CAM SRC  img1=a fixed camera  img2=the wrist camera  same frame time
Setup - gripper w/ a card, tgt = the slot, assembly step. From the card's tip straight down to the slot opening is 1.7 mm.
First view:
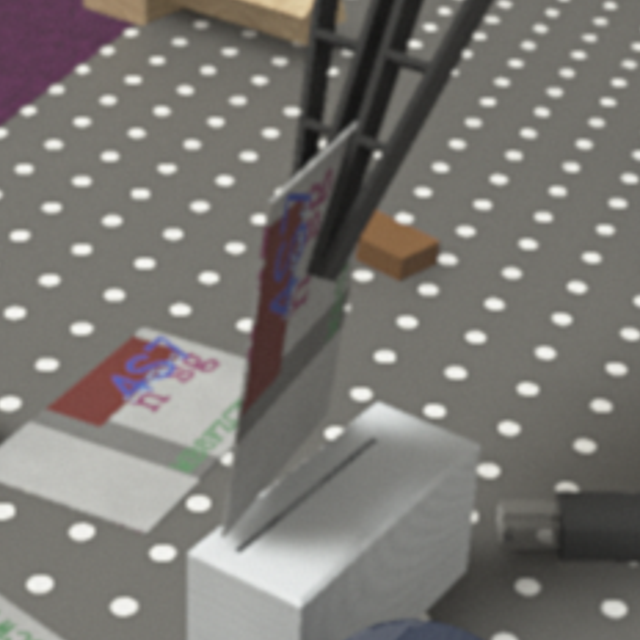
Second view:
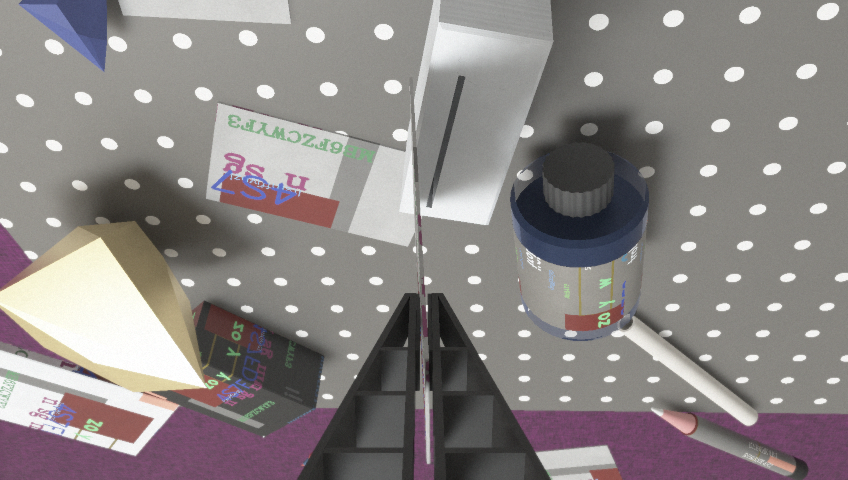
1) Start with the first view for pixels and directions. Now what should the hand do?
Tilt the card's back end 5 degrees left and 3 degrees farther from the camera, pivoting on its tip. Turn it 10 degrees clockwise, as seen from its back end. Move the card 8 mm right and 5 mm closer to the camera. Then guide it straight in.
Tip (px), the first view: (276, 472)
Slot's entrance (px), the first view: (309, 492)
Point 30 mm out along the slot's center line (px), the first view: (315, 382)
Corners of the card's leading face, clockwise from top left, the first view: (322, 416), (325, 417), (226, 535), (223, 534)
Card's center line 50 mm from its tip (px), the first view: (305, 294)
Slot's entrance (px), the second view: (443, 147)
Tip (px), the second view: (413, 147)
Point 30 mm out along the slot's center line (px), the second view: (438, 224)
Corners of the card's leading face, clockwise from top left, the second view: (409, 80), (412, 80), (416, 204), (413, 204)
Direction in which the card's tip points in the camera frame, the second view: [-0.05, -0.79, 0.62]
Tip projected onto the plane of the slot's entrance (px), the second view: (413, 143)
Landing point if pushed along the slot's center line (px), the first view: (276, 478)
